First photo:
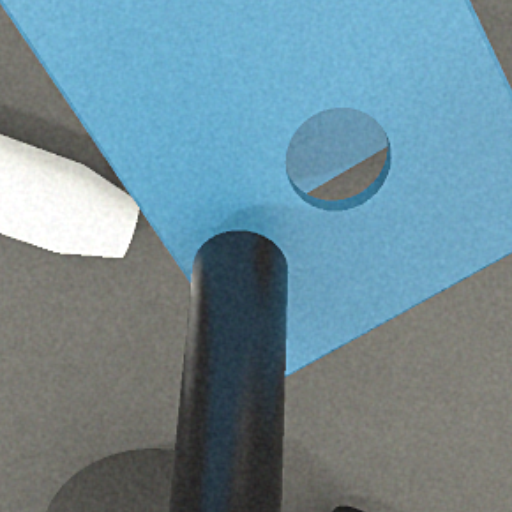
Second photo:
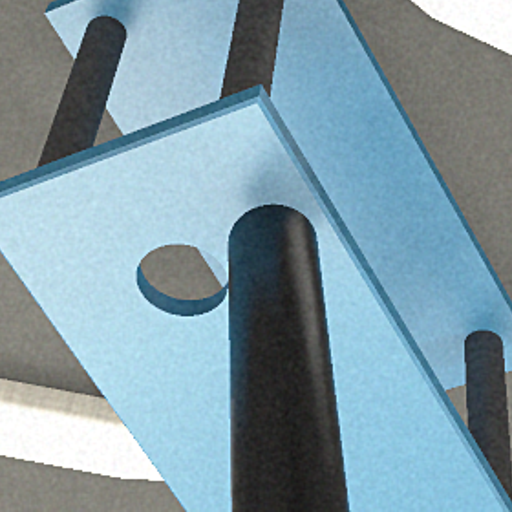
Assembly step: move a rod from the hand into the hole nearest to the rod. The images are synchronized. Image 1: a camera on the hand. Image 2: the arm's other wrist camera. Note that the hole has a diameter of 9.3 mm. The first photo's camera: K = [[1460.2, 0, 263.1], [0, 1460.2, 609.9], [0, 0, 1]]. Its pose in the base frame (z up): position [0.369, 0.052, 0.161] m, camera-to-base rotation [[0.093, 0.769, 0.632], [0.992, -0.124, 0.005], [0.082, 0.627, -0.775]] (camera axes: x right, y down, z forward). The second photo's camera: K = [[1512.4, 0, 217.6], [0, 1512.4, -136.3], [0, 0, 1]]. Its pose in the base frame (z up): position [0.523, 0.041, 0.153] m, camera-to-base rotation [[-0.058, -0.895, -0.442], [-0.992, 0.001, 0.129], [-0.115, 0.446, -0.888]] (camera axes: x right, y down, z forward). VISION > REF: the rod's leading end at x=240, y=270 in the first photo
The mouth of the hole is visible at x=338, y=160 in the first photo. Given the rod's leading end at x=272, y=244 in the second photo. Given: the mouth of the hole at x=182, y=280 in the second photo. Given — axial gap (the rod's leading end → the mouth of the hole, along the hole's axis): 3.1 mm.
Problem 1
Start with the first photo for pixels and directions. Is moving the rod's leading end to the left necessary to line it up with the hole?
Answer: no

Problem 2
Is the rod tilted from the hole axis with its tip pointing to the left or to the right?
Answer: right

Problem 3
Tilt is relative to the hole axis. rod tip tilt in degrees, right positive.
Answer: 8

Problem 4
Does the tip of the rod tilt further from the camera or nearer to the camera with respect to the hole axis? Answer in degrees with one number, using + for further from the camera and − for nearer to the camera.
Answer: -8

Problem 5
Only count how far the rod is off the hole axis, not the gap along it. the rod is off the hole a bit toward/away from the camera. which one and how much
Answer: away, 6 mm

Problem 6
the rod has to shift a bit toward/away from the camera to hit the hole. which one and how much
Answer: toward, 6 mm
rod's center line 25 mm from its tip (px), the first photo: x=228, y=464
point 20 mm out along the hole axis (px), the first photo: x=370, y=262
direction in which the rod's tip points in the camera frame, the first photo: [0.03, -0.75, 0.66]
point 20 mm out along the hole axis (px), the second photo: x=151, y=437
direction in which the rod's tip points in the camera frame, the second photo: [0.00, -0.29, 0.96]
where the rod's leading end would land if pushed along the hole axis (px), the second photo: x=275, y=222
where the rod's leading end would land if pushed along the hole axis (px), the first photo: x=237, y=255

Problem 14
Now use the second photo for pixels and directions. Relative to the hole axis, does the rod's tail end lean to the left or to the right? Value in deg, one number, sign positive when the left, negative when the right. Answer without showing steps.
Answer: -5

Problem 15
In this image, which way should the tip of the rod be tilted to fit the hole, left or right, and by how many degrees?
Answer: Right, 5 degrees
